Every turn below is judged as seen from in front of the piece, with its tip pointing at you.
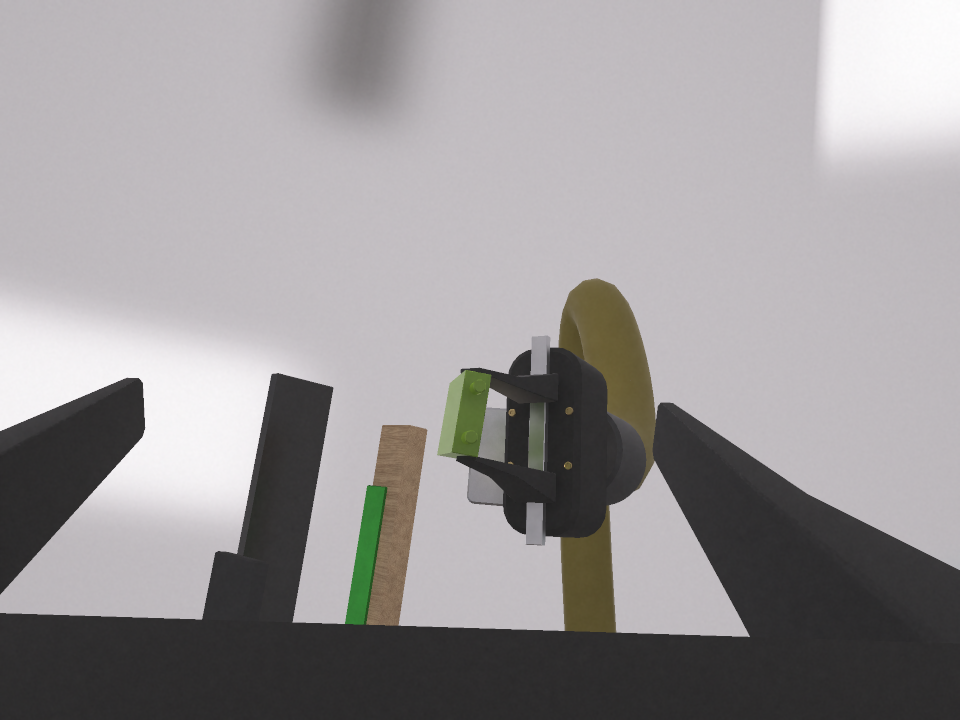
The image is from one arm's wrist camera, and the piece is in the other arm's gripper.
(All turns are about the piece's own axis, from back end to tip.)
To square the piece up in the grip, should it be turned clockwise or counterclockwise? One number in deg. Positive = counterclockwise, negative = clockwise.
6
